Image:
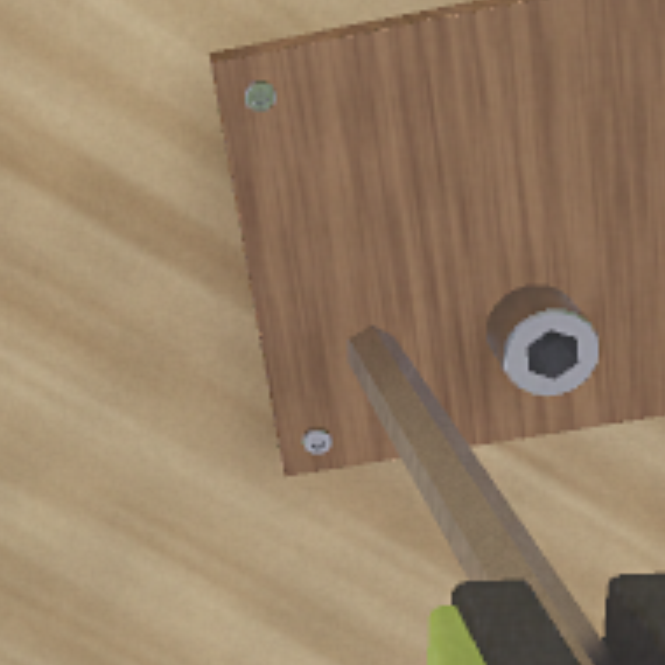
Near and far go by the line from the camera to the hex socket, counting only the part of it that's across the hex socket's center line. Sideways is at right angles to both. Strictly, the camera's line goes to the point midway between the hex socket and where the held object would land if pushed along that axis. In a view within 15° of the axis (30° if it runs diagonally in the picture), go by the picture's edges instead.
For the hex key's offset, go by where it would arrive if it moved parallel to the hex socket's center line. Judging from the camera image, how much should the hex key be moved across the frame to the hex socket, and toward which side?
19.8 mm toward the right

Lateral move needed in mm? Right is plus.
19.8 mm

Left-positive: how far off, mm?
19.8 mm

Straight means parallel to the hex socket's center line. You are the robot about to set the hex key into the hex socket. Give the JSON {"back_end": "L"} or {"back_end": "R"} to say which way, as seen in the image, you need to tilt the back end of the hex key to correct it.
{"back_end": "L"}

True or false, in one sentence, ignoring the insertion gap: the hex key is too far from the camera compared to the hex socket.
False, it is not too far from the camera.

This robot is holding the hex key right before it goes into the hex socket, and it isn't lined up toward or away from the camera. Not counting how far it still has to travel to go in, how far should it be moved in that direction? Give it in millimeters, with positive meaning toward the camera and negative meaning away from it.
-15.6 mm

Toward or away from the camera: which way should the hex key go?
Away from the camera

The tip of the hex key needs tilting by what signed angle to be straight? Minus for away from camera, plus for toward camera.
+1.7°

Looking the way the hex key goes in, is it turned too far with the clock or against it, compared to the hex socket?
With it
